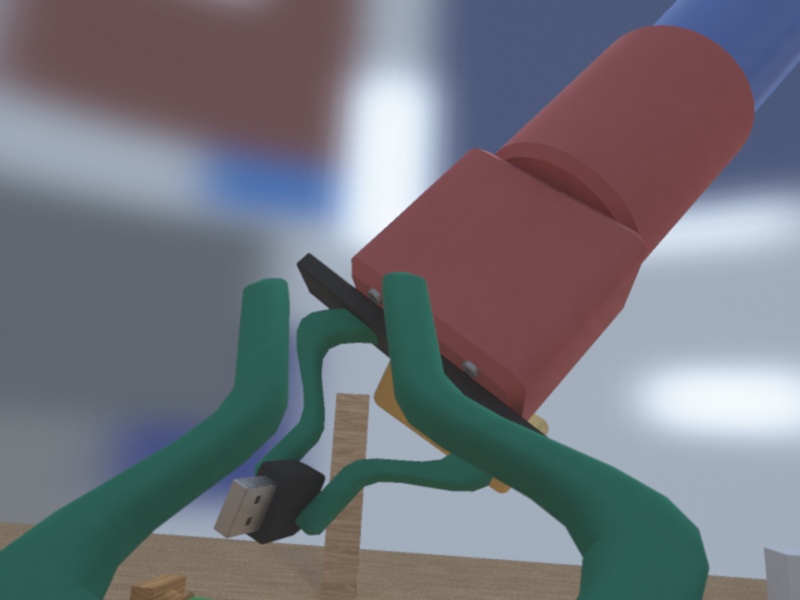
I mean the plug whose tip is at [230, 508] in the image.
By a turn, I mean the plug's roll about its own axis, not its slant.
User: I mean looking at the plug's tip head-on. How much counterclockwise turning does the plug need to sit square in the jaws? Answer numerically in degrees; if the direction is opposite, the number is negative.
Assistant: -14.4

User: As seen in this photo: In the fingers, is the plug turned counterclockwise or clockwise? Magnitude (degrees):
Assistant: Counterclockwise, 14.4°

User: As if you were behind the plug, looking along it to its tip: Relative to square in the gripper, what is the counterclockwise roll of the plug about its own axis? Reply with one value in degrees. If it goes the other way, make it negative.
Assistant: -14.4
